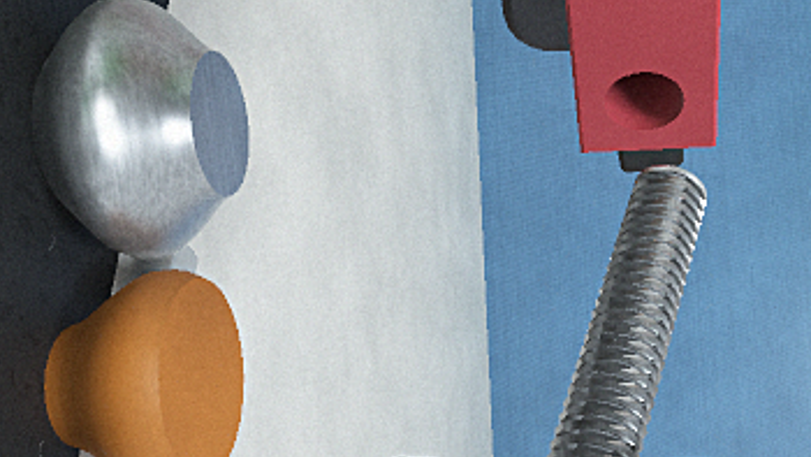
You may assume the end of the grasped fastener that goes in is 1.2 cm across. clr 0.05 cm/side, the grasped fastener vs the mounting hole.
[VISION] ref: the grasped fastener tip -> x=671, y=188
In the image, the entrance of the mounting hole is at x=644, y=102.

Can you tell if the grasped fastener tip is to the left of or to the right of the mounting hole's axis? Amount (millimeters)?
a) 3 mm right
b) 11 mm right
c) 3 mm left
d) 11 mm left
a
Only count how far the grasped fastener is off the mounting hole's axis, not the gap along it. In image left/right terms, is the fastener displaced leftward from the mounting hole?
No
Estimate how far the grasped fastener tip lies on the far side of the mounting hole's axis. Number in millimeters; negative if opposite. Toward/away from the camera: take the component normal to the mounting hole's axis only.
5
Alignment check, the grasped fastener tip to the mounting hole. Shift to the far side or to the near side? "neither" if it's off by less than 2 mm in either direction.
Near side
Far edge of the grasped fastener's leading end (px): x=672, y=212
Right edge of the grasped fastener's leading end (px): x=707, y=193
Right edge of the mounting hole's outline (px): x=684, y=99
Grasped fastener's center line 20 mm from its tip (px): x=642, y=289
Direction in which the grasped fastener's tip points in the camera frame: [0.20, -0.76, 0.61]
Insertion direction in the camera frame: [-0.07, -0.78, 0.63]
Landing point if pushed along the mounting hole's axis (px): x=666, y=121
